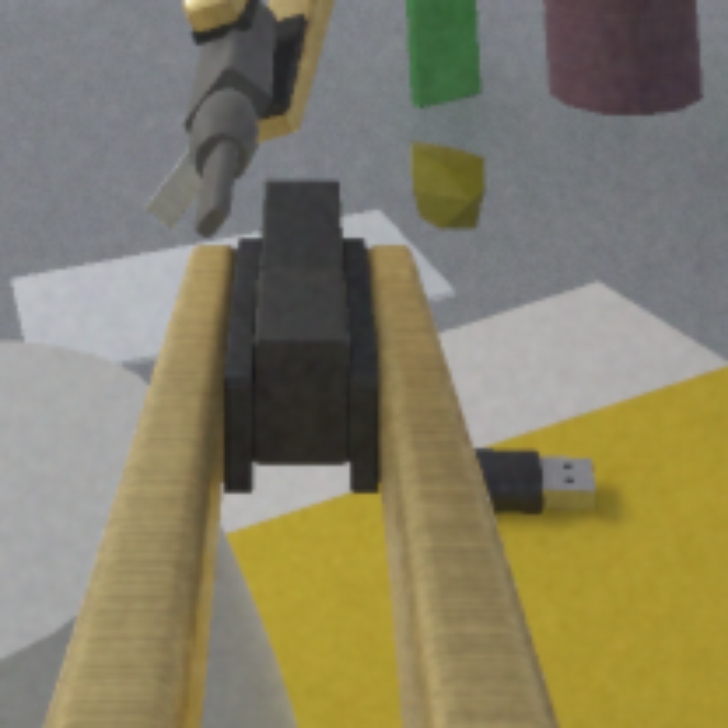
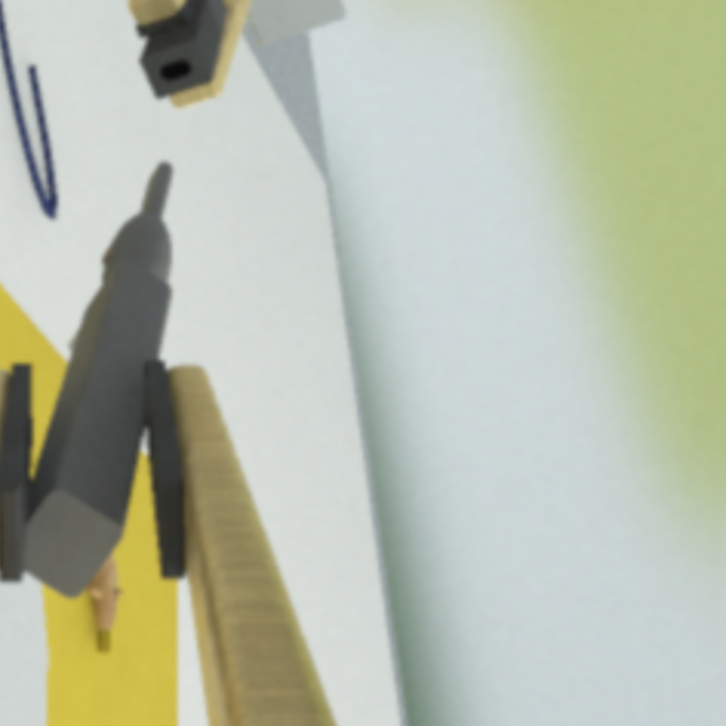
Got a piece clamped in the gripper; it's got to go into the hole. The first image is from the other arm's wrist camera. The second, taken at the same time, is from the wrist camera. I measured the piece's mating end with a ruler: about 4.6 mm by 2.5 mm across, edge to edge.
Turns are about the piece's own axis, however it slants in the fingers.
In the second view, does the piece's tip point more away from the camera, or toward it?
Away

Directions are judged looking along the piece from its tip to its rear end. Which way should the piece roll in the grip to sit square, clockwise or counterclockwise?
Clockwise
